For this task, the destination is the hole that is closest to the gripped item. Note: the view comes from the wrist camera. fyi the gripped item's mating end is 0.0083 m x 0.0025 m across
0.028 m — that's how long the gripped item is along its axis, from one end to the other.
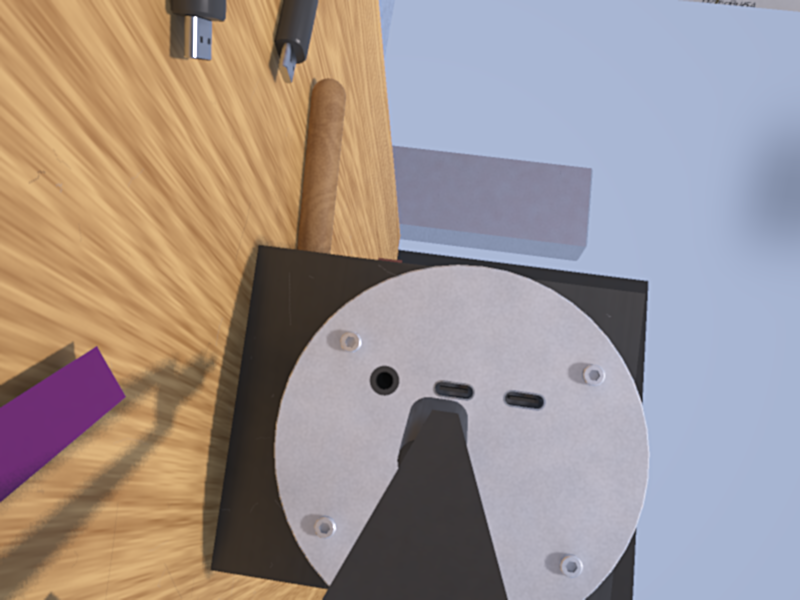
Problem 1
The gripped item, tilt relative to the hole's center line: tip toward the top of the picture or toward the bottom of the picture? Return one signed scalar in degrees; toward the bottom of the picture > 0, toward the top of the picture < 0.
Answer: -15
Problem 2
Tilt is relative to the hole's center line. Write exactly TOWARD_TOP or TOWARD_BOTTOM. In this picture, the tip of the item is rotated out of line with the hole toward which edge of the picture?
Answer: TOWARD_TOP
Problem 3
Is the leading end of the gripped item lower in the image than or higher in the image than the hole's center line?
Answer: lower
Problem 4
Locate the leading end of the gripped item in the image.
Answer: (440, 404)
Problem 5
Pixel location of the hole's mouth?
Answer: (453, 390)
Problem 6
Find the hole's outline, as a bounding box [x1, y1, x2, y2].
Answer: [434, 381, 473, 399]
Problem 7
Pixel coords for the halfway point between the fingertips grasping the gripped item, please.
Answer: (440, 448)
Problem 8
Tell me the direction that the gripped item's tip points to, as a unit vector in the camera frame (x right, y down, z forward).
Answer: [0.11, -0.20, 0.97]
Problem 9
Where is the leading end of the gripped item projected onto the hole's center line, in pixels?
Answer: (455, 396)
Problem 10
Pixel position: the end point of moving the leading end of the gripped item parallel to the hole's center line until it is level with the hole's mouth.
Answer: (441, 397)
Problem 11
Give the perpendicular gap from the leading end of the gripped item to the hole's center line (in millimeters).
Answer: 3.4 mm
